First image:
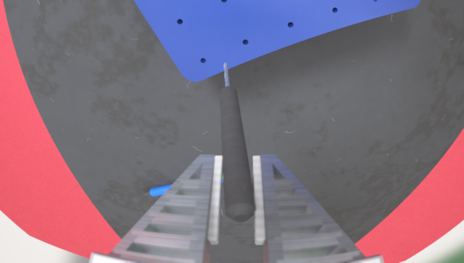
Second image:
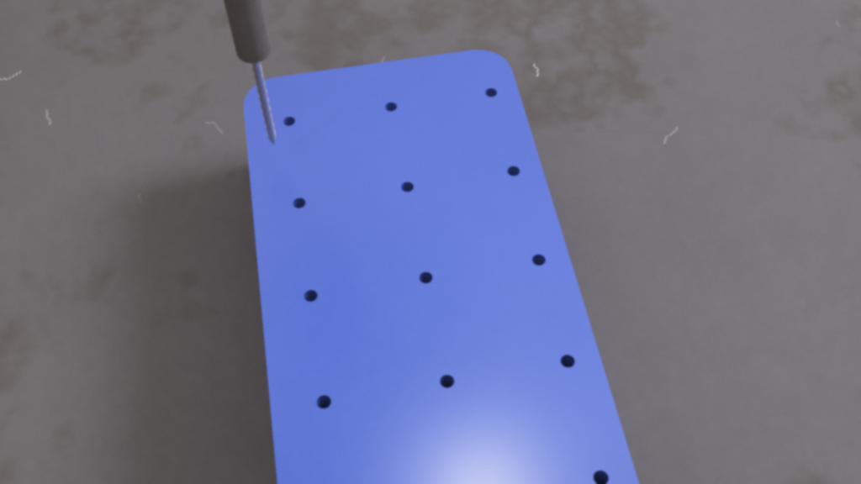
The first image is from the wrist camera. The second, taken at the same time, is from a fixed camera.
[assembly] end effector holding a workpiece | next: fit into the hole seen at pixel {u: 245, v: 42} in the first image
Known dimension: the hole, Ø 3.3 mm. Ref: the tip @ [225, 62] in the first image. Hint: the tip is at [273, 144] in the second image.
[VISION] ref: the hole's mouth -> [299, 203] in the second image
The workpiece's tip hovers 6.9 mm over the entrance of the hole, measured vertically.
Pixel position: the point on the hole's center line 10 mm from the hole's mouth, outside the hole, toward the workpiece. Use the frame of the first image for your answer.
[245, 48]
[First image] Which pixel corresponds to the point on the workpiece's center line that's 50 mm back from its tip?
[230, 110]
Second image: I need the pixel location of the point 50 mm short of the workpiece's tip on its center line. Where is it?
[244, 10]
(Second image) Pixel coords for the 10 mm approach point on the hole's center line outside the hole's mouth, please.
[293, 178]
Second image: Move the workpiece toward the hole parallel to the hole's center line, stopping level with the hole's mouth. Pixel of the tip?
[277, 161]
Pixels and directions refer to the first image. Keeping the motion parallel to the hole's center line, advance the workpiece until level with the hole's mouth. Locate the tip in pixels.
[225, 57]
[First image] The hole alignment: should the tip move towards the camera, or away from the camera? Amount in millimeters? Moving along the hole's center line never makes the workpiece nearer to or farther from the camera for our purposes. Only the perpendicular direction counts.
towards, 10.4 mm
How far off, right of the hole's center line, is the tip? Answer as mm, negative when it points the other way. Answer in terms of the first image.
-11.0
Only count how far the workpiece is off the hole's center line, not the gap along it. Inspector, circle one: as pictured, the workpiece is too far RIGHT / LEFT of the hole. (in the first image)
Left
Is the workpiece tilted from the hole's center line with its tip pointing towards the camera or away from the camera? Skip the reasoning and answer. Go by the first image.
away
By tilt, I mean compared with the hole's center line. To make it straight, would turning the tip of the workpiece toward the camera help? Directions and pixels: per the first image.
Yes
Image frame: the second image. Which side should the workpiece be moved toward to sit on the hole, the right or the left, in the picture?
right
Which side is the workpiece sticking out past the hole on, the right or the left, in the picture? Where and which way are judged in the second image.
left
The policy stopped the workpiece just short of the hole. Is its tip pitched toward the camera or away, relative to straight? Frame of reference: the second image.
Its tip is pitched away from the camera.
